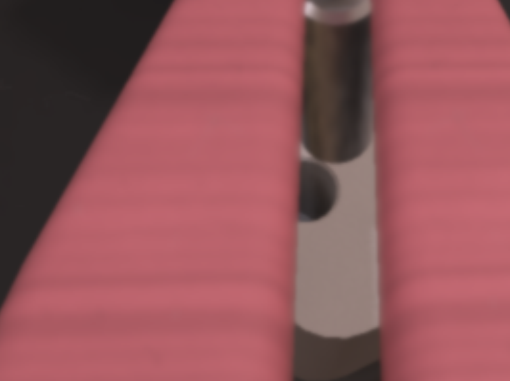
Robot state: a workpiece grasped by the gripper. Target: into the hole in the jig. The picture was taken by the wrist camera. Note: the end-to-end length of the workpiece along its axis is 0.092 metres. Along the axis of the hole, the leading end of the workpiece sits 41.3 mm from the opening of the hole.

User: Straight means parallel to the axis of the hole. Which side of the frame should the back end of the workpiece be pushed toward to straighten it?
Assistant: Right

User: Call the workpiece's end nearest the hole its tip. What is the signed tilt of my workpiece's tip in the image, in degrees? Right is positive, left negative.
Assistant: 8°

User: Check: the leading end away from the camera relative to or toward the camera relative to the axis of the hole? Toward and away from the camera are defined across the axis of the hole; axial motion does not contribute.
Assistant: toward

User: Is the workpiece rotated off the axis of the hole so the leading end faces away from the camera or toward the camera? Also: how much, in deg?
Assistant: away, 3°

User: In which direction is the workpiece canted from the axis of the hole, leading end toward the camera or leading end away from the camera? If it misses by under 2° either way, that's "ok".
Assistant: away
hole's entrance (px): (304, 189)
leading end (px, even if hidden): (336, 132)
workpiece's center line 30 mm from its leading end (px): (336, 28)
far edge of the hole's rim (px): (313, 160)
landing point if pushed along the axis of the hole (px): (302, 240)
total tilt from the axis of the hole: 8°
